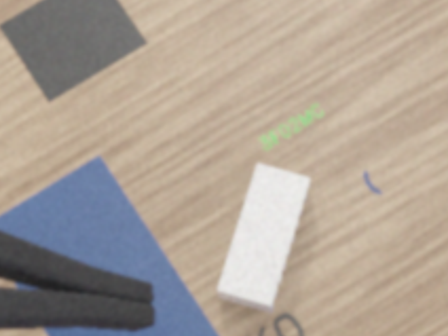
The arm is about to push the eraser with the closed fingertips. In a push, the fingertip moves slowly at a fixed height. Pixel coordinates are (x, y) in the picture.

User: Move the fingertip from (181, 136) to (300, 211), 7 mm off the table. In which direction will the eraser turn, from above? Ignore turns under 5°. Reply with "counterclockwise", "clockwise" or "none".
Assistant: clockwise
